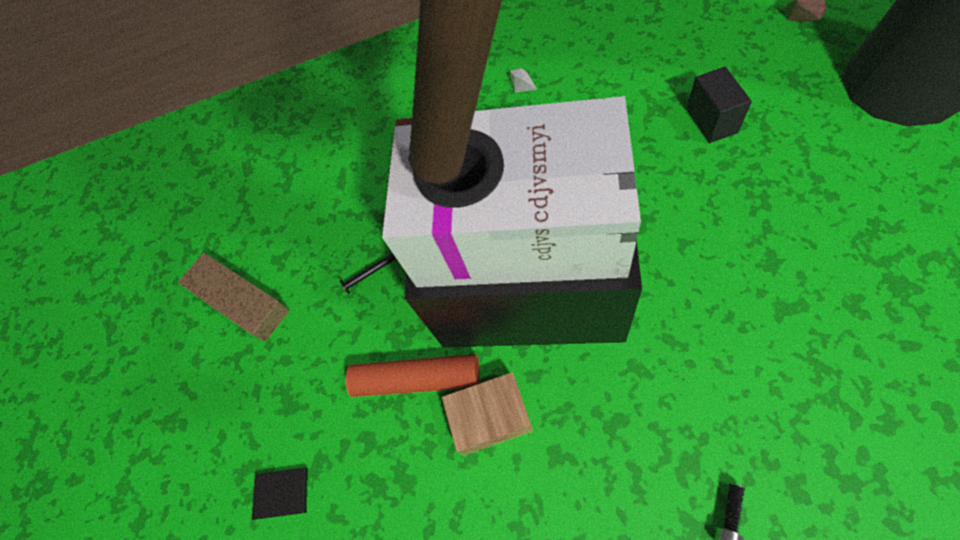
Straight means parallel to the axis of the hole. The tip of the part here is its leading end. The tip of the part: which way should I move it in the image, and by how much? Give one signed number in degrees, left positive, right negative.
-17°

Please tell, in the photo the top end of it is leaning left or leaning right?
right

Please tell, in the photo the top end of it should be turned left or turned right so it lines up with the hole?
left

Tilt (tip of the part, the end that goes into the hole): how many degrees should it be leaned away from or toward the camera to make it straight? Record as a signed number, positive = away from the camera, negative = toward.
-9°

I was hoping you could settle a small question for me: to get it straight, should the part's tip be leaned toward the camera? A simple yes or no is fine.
Yes

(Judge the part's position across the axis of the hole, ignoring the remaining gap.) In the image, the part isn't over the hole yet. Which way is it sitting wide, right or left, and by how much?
Left, 7.3 mm

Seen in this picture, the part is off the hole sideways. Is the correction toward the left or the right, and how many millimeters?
Toward the right, 7.3 mm

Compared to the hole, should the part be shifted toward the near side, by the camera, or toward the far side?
Toward the far side, 4.4 mm.
